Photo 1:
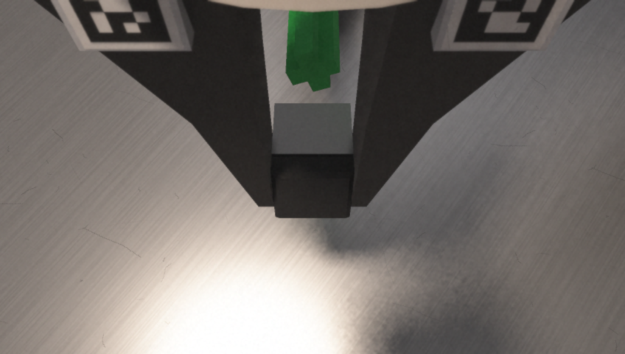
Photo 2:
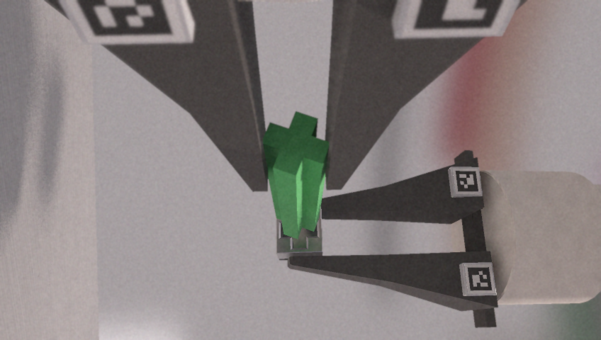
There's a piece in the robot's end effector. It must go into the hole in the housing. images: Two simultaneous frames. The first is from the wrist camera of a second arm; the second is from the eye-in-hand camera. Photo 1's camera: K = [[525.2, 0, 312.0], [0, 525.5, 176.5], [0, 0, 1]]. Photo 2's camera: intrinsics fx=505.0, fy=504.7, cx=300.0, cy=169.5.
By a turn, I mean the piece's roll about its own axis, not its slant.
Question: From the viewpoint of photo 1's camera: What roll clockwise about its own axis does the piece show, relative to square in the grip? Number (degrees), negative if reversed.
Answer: -21
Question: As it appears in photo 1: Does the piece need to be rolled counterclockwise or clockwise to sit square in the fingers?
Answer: clockwise
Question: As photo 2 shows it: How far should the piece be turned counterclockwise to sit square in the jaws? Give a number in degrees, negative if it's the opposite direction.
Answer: 21
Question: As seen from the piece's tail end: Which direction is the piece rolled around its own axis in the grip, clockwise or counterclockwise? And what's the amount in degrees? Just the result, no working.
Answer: 21° clockwise
